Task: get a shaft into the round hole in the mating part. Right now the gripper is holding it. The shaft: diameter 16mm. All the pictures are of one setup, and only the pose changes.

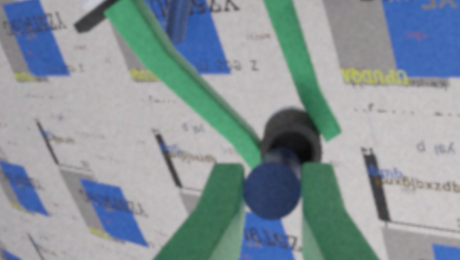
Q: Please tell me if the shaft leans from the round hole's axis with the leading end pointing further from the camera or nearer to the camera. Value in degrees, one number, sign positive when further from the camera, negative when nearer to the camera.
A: +15
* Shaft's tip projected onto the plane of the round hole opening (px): (282, 145)
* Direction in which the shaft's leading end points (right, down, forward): [0.00, -0.02, 1.00]
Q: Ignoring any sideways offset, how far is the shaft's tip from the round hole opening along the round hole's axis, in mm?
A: Unclear at this size: roughly 17 to 47 mm. A closer look would settle it.

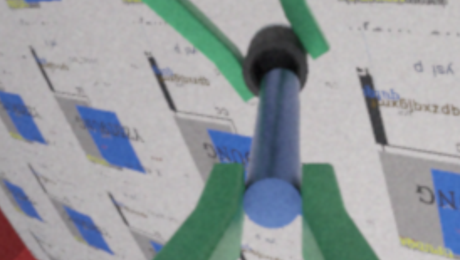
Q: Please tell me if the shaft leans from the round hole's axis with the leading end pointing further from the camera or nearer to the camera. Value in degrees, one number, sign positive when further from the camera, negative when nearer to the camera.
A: -1
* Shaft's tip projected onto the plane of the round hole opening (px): (282, 71)
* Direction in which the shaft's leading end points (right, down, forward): [0.00, -0.41, 0.91]
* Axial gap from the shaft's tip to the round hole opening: 21.3 mm

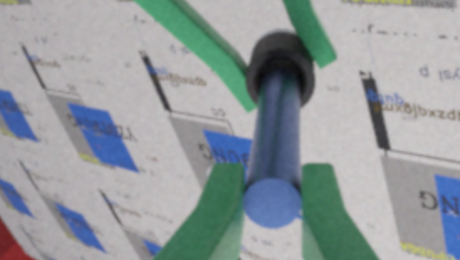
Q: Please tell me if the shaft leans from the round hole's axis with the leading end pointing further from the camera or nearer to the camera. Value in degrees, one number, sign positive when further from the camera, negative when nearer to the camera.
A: 0
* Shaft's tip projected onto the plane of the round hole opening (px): (280, 82)
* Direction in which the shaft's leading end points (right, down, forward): [0.00, -0.41, 0.91]
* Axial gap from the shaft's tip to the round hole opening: 6.3 mm

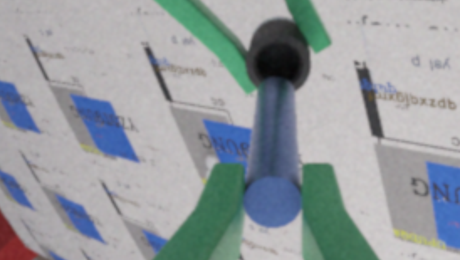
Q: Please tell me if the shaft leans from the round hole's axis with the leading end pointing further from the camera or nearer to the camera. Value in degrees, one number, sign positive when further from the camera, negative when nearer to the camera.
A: +2
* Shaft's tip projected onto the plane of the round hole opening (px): (277, 75)
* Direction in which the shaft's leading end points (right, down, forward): [-0.02, -0.37, 0.93]
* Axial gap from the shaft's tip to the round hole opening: 25.8 mm
